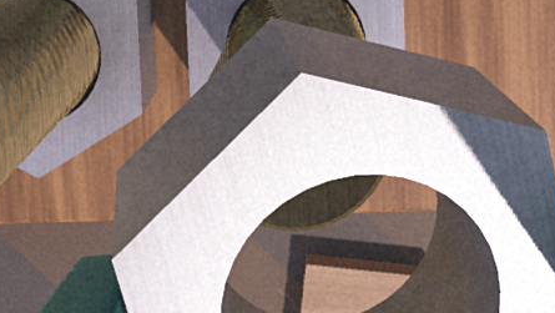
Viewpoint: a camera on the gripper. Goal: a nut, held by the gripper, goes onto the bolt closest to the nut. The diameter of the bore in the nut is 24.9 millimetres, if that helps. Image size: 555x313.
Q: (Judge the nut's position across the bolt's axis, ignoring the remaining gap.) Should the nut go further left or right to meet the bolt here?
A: left
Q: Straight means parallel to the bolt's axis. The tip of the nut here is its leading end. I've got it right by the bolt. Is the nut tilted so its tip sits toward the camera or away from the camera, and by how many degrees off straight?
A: Tip toward the camera, 6°
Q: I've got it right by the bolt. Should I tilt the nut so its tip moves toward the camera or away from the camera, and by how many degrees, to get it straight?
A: Tip away from the camera, 6°
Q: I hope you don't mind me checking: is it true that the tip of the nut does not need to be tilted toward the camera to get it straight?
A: Yes
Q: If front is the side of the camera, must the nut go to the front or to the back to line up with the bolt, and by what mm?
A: To the front, 5 mm.
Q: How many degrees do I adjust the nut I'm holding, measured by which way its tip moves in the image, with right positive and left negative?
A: 8°
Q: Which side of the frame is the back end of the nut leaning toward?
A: Right
